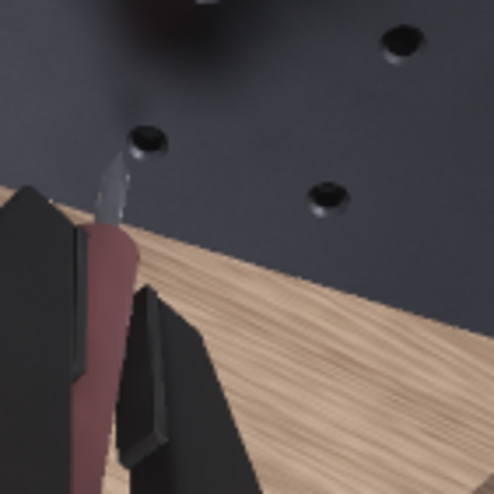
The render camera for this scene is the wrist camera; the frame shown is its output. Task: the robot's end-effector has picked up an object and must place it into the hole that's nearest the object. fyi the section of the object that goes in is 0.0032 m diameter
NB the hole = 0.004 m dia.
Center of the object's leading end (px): [120, 154]
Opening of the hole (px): [147, 143]
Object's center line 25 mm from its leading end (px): [93, 285]
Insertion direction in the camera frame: [0.13, -0.50, 0.86]
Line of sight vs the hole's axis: 34.9°
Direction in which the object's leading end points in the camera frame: [0.13, -0.49, 0.86]
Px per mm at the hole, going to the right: 7.9
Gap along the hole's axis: 3 mm
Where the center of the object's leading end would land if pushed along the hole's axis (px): [123, 140]
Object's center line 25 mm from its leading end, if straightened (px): [93, 286]
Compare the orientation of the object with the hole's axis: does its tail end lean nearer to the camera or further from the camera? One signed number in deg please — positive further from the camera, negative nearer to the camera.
-0.5
